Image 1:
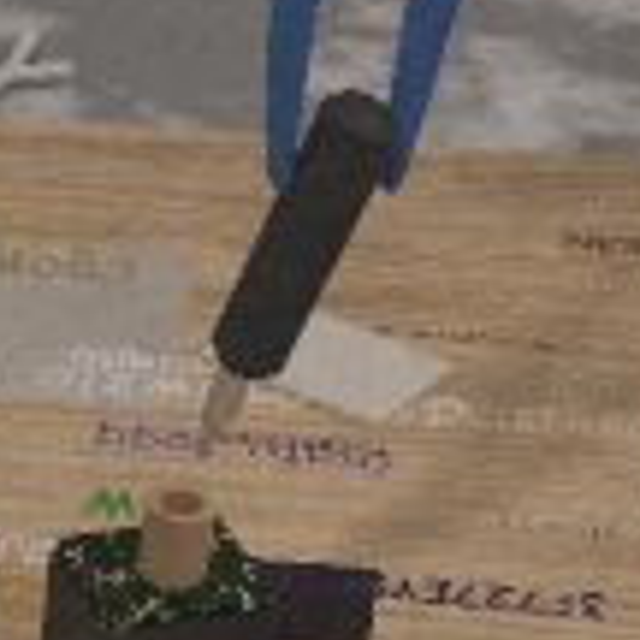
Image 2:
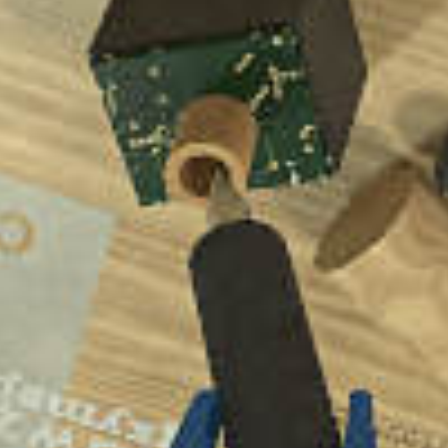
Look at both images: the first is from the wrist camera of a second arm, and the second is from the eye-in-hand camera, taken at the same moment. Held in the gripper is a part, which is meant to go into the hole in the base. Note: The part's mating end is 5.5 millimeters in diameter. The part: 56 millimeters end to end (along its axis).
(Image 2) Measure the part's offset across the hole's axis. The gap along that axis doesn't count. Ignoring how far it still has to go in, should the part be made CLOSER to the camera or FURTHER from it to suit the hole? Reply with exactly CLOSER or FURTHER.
FURTHER
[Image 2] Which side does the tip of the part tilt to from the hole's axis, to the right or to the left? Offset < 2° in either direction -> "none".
Left
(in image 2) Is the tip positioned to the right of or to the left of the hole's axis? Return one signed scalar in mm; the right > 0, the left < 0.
1.4
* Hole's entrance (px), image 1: (181, 502)
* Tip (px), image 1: (198, 453)
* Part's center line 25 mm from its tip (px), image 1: (268, 308)
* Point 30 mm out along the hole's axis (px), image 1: (208, 318)
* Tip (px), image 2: (217, 173)
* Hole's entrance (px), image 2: (205, 177)
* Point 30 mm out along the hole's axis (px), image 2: (165, 322)
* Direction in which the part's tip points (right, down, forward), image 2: [-0.28, -0.54, 0.80]
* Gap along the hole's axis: 5.7 mm
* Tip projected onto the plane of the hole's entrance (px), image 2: (224, 148)
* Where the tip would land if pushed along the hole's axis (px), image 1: (193, 486)
